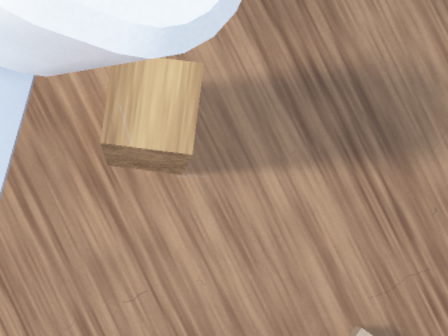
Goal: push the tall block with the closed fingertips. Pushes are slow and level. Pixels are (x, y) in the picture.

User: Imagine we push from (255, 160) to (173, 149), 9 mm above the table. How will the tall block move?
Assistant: It slides, and turns clockwise by about 15° (seen from above).
